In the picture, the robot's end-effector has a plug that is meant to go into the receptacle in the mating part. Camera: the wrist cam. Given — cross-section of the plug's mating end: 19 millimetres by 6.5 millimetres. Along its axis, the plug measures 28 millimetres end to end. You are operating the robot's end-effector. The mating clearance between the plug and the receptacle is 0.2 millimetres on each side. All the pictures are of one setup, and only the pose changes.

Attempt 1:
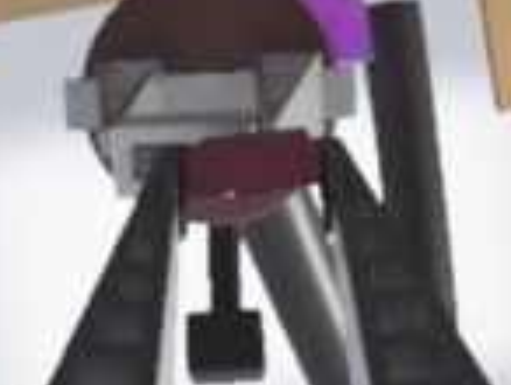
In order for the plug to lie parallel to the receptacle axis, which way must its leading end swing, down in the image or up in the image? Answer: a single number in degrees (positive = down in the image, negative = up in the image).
-1
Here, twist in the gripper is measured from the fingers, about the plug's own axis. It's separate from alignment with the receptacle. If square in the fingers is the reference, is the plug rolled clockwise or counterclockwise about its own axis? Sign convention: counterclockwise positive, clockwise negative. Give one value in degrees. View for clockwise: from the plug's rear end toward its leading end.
+4
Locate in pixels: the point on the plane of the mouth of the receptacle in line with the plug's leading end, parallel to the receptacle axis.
[254, 148]

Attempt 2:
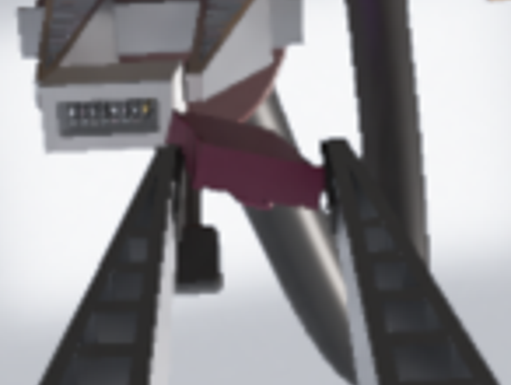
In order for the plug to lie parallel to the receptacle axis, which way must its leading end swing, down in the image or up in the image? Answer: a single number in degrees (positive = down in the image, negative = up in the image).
+1
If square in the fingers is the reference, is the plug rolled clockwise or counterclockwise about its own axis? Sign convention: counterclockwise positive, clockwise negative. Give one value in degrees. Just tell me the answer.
-17
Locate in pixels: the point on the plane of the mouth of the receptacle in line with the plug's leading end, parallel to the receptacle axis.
[220, 122]

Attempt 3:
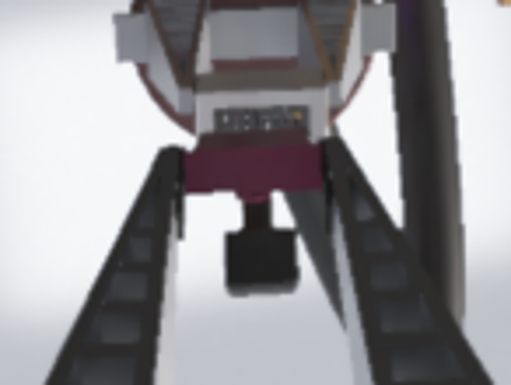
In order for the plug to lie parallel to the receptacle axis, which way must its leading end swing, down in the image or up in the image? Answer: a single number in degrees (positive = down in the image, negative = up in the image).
-7
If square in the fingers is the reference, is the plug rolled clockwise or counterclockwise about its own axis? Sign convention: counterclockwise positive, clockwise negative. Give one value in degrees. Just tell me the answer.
0
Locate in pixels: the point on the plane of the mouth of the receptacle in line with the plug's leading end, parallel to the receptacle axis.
[251, 125]

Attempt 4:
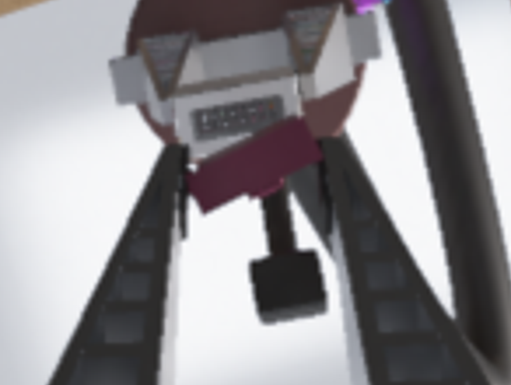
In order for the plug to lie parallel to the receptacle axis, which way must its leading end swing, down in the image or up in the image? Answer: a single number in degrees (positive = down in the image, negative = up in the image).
-5
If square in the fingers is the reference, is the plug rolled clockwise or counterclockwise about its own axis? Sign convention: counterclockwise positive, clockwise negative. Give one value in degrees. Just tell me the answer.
+24
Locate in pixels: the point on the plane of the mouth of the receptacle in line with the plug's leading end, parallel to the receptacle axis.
[257, 129]

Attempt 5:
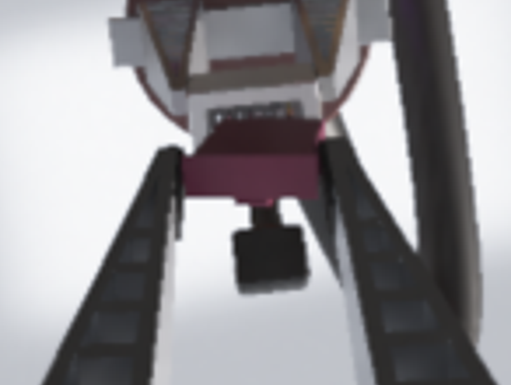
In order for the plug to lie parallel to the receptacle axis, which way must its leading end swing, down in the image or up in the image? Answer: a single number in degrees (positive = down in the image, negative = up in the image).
+1
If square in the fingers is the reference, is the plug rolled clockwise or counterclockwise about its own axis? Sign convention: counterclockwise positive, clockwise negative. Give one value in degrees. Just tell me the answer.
0
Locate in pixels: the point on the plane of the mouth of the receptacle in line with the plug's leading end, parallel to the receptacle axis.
[269, 113]

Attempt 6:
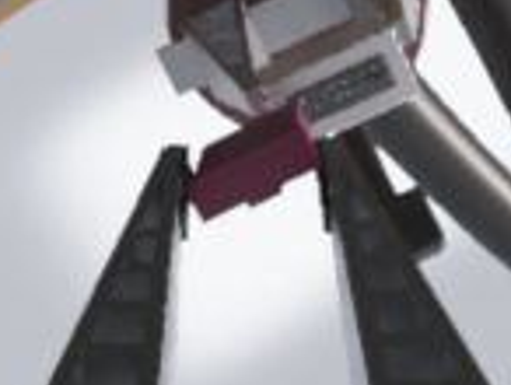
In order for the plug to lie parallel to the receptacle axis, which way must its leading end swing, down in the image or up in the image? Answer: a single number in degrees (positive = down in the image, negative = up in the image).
-1
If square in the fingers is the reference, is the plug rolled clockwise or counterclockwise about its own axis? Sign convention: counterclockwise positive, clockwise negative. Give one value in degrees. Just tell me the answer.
+24
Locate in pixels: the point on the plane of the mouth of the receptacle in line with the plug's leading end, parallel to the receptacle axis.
[255, 132]

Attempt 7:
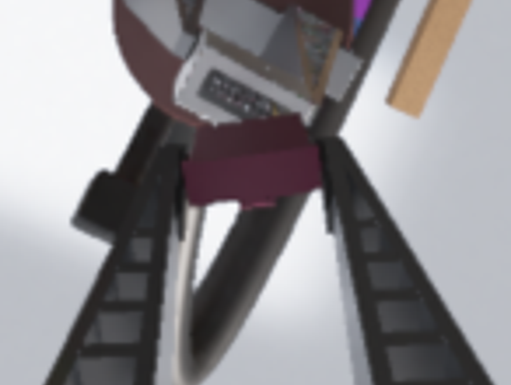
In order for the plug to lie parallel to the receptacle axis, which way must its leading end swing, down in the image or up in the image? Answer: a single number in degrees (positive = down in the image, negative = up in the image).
-1
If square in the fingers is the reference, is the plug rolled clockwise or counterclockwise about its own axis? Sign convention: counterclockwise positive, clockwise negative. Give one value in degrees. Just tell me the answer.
+5
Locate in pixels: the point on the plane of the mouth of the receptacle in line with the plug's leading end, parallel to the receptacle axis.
[245, 103]

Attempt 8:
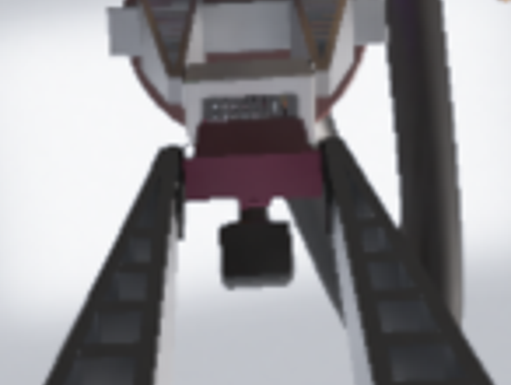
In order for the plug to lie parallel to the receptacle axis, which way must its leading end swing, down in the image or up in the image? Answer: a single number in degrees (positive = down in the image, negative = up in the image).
0
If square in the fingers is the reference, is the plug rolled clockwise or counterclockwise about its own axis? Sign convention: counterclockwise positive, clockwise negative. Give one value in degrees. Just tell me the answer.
0
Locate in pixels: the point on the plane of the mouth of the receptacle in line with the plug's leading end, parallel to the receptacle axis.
[250, 112]
